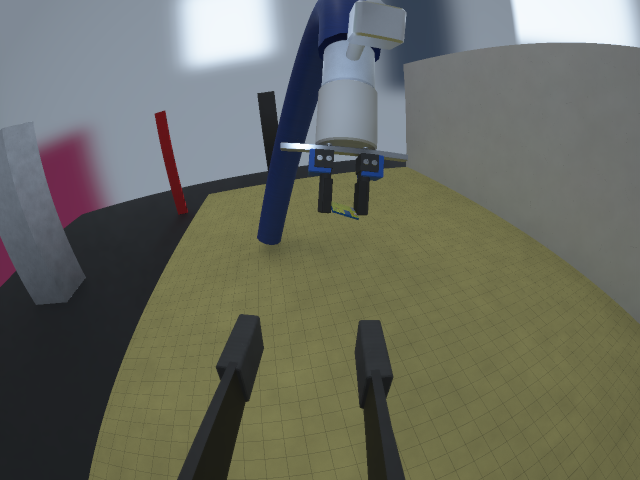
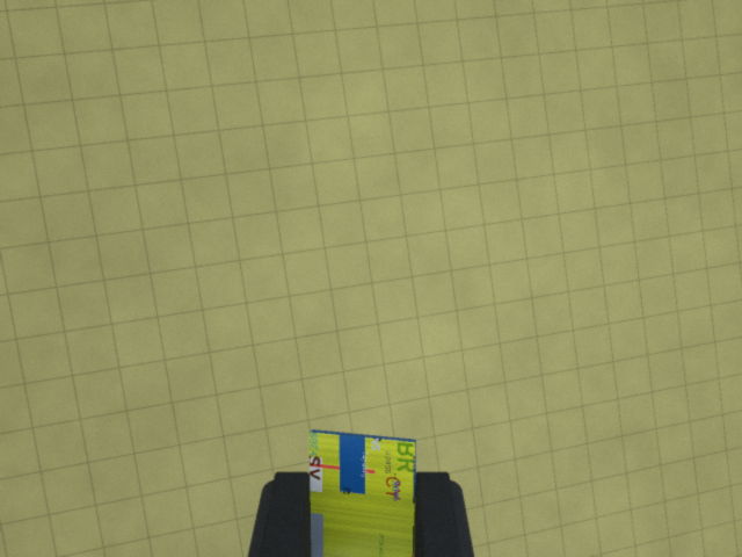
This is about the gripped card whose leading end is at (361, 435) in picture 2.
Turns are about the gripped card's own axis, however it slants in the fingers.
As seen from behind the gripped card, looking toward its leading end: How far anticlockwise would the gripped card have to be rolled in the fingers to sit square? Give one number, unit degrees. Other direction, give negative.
-14
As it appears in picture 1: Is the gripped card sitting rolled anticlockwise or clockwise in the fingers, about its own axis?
clockwise
